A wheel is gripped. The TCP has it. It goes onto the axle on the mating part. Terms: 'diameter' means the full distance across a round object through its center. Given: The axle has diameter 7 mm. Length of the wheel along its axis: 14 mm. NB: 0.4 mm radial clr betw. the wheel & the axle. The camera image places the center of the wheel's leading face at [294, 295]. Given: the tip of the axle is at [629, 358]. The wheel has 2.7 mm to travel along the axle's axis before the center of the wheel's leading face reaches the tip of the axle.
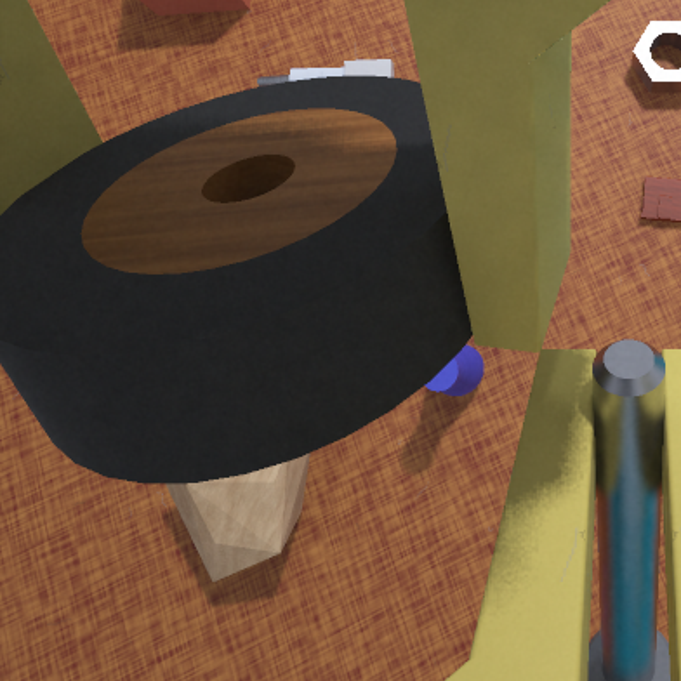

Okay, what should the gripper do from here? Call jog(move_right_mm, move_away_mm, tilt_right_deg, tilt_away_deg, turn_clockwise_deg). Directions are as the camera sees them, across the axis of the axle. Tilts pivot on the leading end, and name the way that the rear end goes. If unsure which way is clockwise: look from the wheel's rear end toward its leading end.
jog(30.2, -15.2, 4, -1, 0)
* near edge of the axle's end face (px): [636, 377]
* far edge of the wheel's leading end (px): [309, 185]
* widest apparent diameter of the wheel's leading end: 490 px
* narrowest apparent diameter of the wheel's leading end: 260 px
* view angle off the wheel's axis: 54 degrees
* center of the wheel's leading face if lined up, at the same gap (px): [629, 337]
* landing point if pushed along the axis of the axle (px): [299, 315]
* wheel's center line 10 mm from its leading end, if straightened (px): [271, 214]
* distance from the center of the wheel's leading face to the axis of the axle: 33.9 mm
